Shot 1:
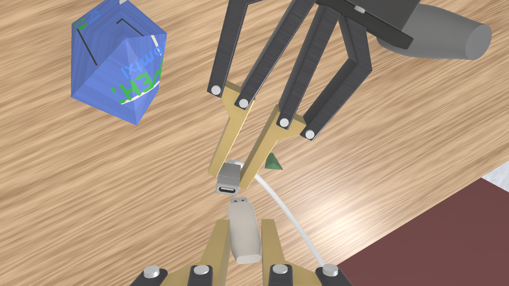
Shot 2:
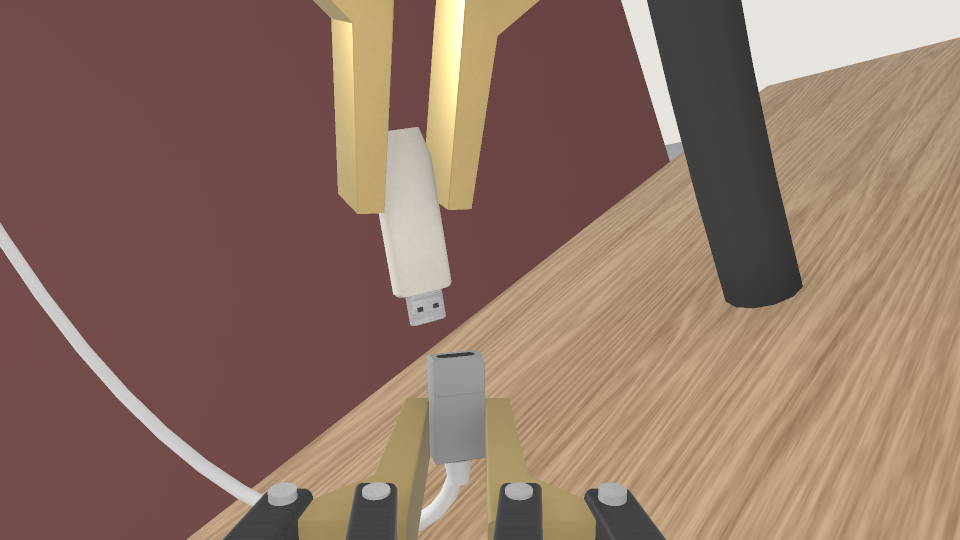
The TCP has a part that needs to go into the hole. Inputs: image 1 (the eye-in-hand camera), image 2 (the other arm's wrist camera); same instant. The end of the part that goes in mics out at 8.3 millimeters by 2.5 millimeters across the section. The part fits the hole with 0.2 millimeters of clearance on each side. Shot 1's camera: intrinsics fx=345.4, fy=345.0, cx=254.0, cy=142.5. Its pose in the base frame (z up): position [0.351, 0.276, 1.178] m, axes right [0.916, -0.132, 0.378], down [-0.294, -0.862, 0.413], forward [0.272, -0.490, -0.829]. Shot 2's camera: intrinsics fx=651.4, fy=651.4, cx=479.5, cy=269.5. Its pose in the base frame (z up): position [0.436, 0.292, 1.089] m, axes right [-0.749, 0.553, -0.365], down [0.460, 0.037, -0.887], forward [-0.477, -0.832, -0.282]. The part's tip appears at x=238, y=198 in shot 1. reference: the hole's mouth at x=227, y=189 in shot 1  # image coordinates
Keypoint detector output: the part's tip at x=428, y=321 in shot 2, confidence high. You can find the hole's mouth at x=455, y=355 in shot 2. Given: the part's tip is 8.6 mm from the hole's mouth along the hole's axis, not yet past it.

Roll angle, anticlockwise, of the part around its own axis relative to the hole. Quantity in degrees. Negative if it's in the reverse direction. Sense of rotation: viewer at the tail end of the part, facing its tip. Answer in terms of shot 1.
11
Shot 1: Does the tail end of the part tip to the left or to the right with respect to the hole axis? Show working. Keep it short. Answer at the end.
Tip at x=238, y=198
30 mm back along its center line: x=245, y=240
If it were straight, that would be at x=235, y=239
The difference has a component of 9.9 px to the right
At about 2.36 px/mm, that's 9.9 / 2.36 = 4.2 mm
Its tail end leans asin(4.2 / 30) = 8° that way, so its tip points to the left
Answer: Right
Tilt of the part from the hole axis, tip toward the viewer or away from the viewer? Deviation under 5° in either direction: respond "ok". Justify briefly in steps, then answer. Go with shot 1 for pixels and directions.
Tip at x=238, y=198
30 mm back along its center line: x=245, y=240
If it were straight, that would be at x=235, y=239
The difference has a component of 0.3 px away from the viewer
At about 1.86 px/mm, that's 0.3 / 1.86 = 0.2 mm
Its tail end leans asin(0.2 / 30) = 0° that way
Answer: ok
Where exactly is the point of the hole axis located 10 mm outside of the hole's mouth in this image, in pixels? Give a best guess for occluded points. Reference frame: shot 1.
x=225, y=200
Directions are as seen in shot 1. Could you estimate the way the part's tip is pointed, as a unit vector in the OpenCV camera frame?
[-0.14, -0.44, 0.89]
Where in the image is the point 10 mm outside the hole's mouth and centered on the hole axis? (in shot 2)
x=454, y=311
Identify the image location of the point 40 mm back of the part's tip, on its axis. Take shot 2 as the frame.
x=396, y=135
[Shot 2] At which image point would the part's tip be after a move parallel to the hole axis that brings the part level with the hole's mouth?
x=429, y=359
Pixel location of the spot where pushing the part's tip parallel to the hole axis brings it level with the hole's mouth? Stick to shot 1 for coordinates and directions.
x=239, y=189
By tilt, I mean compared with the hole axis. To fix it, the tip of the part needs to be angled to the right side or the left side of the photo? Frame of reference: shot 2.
It needs to be angled to the left side.
